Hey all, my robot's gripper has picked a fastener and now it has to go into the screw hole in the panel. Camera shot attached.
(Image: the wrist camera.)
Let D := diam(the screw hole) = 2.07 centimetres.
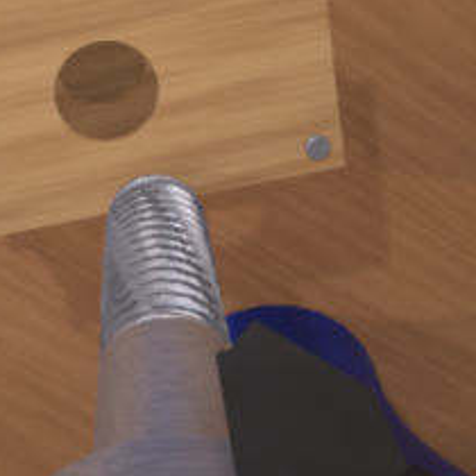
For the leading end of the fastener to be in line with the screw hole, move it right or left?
left
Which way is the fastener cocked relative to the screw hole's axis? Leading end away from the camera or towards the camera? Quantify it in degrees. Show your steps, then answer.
Leading end at [155, 216]
50 mm back along its center line: [168, 402]
If it were straight, that would be at [197, 372]
The difference has a component of 24.7 px away from the camera
At about 6.51 px/mm, that's 24.7 / 6.51 = 3.8 mm
Its back end leans asin(3.8 / 50) = 4° that way, so its leading end points towards the camera
Final answer: towards, 4 degrees
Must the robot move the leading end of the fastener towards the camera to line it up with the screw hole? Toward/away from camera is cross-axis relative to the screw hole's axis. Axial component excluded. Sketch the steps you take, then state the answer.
Leading end at [155, 216], screw hole at [106, 92]
Gap along the axis ≈ 3.0 mm
Pushed straight in, it lands at [153, 210]
Its miss has a component of 126.2 px away from the camera
Scale that way ≈ 4.73 px/mm
Offset = 126.2 / 4.73 = 26.7 mm
Final answer: yes
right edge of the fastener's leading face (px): [199, 208]
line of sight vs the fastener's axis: 29 degrees
